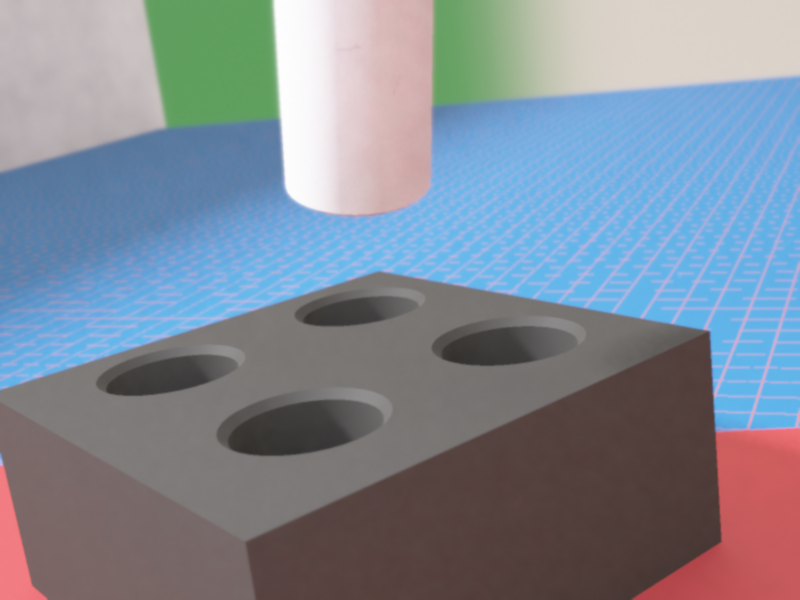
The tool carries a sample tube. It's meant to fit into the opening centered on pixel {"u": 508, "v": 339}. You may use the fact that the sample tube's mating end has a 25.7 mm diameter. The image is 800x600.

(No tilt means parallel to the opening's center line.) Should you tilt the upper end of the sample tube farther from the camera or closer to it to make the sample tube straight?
farther
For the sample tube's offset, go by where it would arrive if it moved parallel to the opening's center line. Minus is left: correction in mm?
24.5 mm
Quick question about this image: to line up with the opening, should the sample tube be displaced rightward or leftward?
It should be displaced rightward.
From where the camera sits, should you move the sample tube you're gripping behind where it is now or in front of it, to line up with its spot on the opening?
Behind
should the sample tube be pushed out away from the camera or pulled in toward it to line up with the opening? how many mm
pushed out away from the camera, 13.1 mm
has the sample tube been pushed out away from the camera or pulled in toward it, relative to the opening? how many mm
pulled in toward the camera, 13.1 mm
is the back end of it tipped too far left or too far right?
right
